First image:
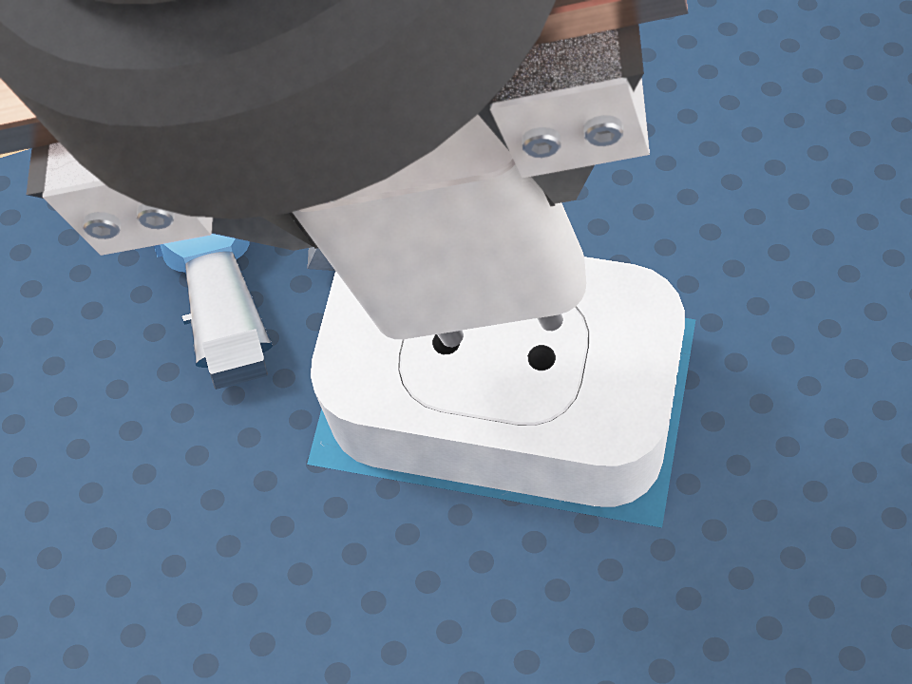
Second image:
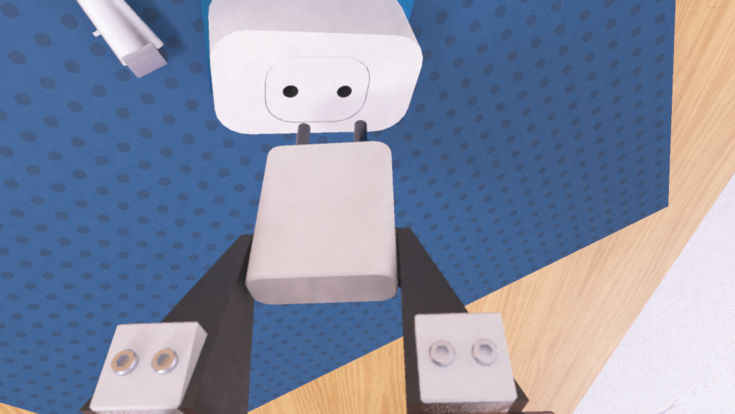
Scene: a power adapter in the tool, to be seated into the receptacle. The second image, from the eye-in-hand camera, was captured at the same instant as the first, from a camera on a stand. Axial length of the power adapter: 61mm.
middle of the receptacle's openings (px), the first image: (493, 349)
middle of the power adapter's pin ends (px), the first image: (502, 329)
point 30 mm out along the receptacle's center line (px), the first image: (484, 282)
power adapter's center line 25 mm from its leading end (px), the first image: (465, 265)
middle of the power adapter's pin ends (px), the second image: (332, 125)
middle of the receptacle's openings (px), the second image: (317, 91)
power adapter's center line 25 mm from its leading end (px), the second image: (329, 181)
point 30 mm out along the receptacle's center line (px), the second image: (332, 154)
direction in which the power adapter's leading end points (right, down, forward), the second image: [0.00, -0.79, 0.61]
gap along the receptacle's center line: 14.9 mm
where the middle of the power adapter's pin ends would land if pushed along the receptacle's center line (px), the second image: (325, 95)
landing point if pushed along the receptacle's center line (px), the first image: (506, 361)
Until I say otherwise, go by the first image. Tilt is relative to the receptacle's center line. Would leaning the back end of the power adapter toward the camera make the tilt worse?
No
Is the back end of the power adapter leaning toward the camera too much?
No
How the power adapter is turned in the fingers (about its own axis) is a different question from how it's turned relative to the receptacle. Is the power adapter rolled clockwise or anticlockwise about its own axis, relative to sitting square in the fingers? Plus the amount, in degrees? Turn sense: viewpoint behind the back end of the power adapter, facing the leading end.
0°
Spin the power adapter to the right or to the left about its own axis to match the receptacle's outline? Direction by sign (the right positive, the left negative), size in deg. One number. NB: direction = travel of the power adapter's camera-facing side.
-14
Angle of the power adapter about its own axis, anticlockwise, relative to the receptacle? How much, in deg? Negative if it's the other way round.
14
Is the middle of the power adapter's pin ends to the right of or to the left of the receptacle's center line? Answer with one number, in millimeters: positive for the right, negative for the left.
2.1
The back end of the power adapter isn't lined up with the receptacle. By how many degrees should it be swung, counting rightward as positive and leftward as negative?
+12°
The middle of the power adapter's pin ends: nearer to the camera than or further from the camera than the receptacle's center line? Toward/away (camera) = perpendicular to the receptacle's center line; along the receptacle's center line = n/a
nearer
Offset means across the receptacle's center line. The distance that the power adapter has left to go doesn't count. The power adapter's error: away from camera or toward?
Toward the camera.
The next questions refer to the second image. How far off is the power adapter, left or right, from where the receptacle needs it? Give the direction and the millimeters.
2.2 mm right
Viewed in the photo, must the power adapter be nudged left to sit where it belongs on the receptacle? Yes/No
Yes
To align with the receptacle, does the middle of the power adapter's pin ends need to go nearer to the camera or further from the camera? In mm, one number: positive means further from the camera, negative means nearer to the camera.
-2.6
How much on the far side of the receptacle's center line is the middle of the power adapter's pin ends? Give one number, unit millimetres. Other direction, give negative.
2.6
